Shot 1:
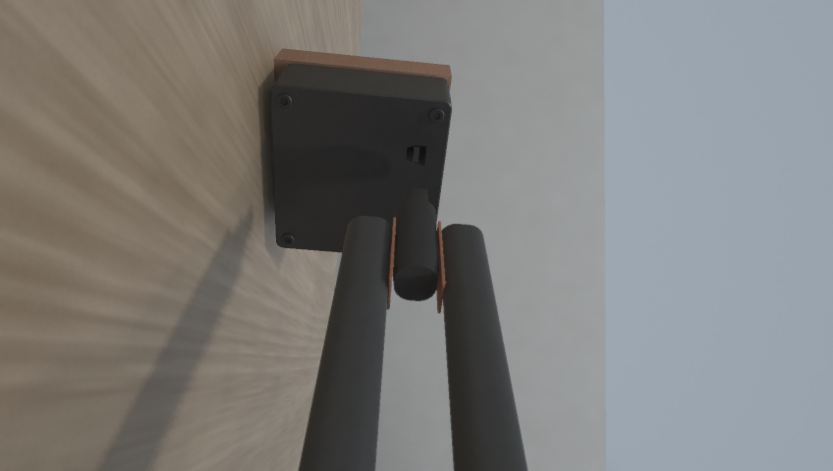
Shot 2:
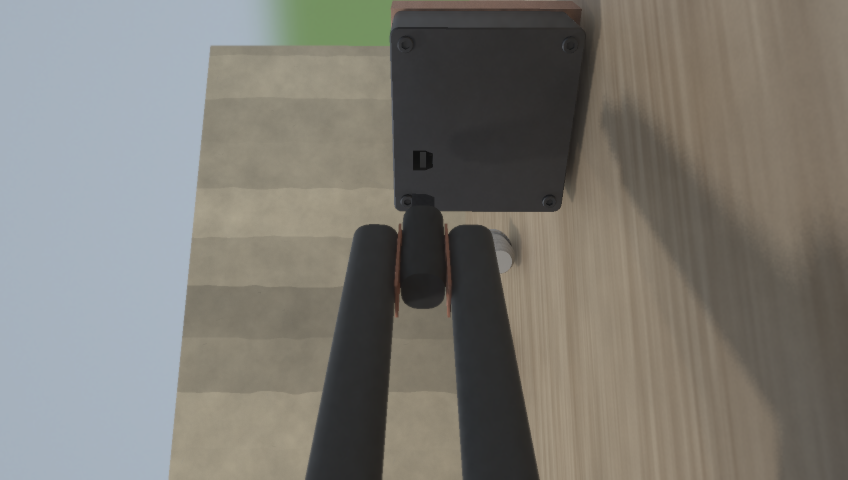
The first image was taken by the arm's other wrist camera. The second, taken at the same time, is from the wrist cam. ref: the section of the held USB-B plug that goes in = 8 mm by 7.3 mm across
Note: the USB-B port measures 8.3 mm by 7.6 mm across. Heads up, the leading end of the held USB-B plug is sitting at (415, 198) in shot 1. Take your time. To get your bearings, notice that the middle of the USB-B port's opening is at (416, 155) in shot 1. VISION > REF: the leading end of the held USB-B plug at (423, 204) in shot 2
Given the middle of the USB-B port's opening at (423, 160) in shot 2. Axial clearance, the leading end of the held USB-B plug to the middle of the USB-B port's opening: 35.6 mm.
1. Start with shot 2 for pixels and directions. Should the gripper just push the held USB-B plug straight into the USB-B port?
Yes. It's lined up and straight, so guide it straight in.

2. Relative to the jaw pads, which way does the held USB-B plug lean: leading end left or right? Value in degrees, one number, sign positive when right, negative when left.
0
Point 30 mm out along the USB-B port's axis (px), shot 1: (415, 190)
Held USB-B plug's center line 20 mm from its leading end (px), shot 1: (415, 228)
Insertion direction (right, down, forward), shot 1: [0.00, -0.53, 0.85]
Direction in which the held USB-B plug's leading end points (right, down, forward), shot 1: [0.00, -0.53, 0.85]
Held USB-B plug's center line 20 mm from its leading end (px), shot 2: (423, 235)
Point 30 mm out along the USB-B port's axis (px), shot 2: (423, 196)
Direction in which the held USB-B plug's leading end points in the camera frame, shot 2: [0.00, -0.53, 0.85]
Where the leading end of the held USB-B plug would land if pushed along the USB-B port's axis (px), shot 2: (423, 160)
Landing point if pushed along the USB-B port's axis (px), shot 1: (416, 155)

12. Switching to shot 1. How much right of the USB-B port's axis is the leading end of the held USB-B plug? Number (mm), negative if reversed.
0.0
